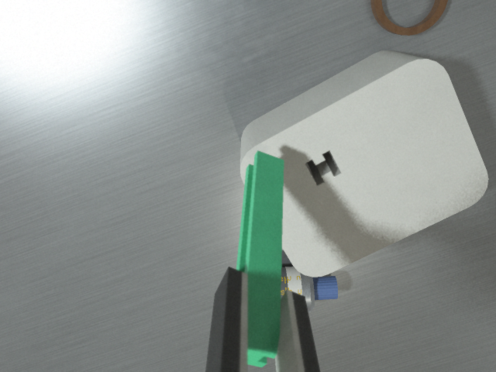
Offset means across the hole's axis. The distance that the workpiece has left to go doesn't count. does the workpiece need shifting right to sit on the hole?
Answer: yes

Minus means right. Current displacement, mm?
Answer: 19.3 mm

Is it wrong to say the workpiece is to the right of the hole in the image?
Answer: Yes

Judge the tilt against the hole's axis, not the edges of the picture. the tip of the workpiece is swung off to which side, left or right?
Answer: right

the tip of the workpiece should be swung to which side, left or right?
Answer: left

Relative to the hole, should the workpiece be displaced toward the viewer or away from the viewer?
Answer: Away from the viewer

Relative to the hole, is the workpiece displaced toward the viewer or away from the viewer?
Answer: Toward the viewer

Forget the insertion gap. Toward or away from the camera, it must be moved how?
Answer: Away from the camera

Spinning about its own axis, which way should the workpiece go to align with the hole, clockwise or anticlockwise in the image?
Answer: It should go clockwise.

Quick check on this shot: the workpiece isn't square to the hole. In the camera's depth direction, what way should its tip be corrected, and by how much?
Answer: Away from the camera, 26°

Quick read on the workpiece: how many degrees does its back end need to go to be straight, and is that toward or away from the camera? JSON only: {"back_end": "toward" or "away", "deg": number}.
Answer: {"back_end": "toward", "deg": 26}
